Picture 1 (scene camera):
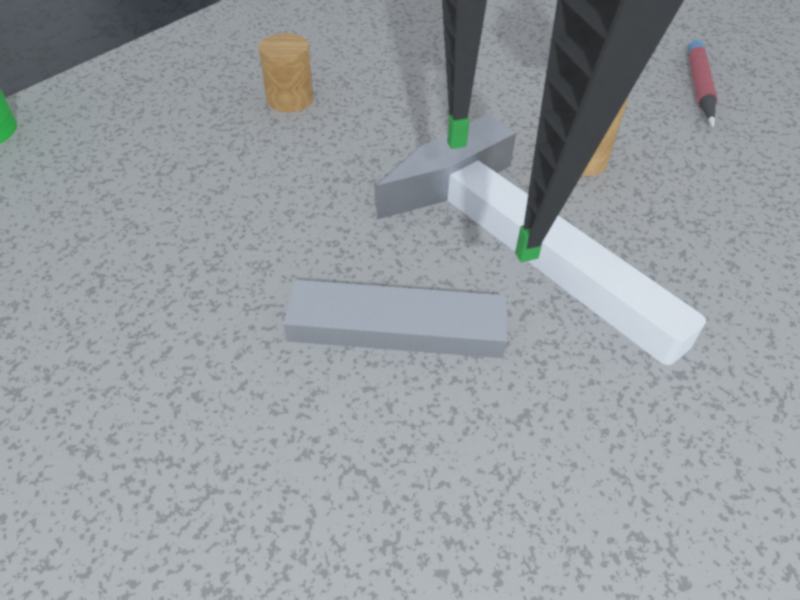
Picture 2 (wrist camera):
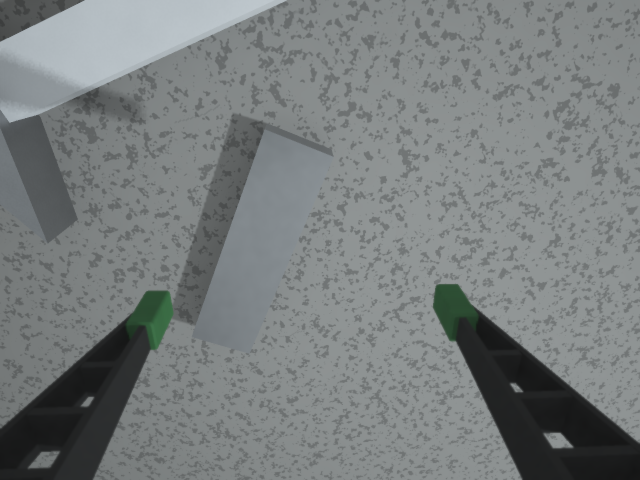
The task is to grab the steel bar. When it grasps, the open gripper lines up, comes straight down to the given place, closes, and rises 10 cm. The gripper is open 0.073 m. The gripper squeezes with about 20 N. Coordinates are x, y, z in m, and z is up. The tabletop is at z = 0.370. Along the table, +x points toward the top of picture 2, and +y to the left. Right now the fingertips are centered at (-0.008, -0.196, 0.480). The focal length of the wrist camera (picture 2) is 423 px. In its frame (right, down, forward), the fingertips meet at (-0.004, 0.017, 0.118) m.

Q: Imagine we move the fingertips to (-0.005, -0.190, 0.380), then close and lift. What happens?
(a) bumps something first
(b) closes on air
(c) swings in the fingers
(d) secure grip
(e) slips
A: c

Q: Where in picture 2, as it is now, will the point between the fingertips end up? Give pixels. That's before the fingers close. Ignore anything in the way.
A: (290, 182)

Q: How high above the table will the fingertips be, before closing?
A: 0.010 m
